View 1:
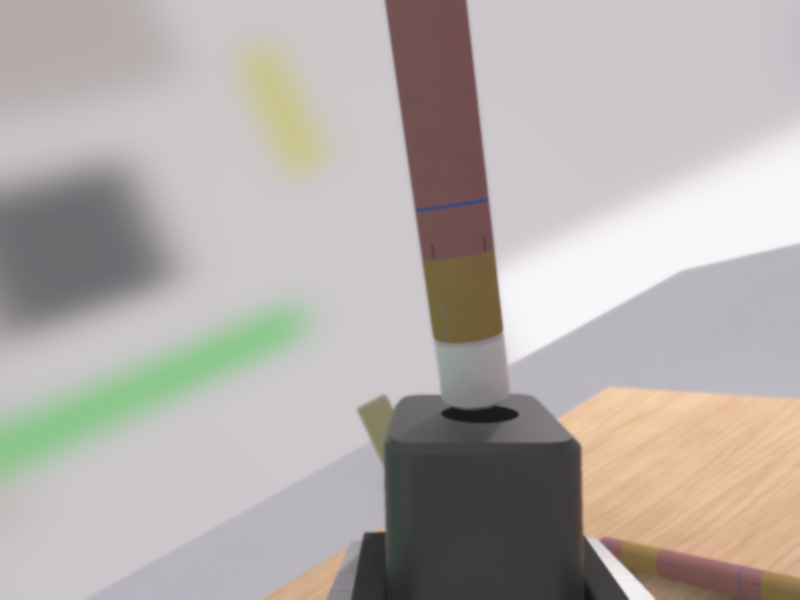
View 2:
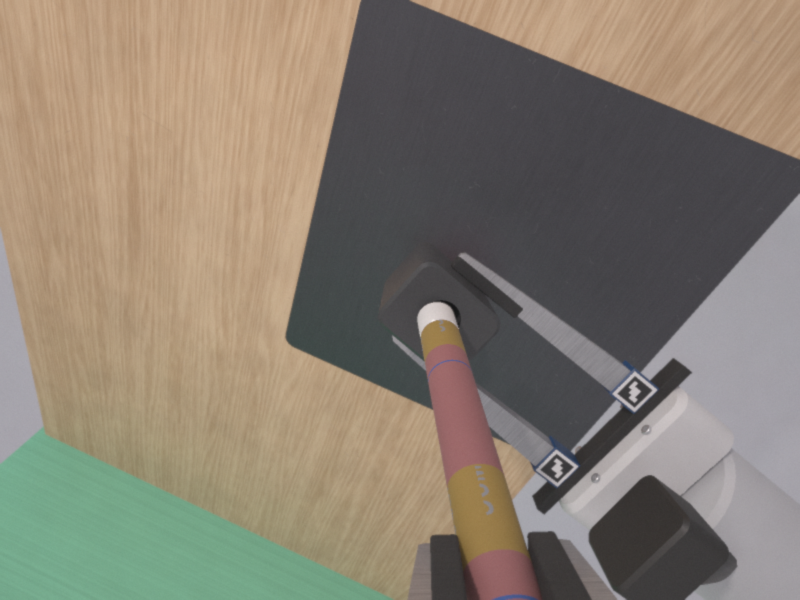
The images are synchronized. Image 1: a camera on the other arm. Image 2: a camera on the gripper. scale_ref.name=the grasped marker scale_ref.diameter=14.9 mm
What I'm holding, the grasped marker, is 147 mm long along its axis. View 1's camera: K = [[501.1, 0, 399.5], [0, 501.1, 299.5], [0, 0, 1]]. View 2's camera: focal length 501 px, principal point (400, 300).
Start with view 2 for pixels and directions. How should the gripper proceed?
Swing the grasped marker's tail end 13.2° closer to the camera, pivoting on its leading end. Move the grasped marker 2.1 mm right and 2.1 mm farther from the camera. Then slide it straight in.
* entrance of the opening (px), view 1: (479, 413)
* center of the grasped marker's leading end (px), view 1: (476, 396)
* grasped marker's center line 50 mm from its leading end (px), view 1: (445, 160)
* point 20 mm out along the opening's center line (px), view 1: (477, 318)
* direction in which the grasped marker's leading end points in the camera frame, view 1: [0.15, 0.97, 0.21]
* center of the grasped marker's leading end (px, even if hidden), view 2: (435, 317)
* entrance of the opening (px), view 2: (441, 319)
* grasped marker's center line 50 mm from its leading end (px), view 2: (454, 395)
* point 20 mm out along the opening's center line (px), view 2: (444, 335)
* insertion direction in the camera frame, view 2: [0.02, -0.26, 0.97]
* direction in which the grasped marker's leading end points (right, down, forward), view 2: [-0.06, -0.46, 0.89]
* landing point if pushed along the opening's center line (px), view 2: (435, 315)
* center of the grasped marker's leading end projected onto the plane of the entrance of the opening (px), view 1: (476, 409)
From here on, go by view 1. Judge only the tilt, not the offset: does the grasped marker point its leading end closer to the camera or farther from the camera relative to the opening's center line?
farther
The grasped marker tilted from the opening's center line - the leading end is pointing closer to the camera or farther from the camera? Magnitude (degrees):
farther, 12.1°
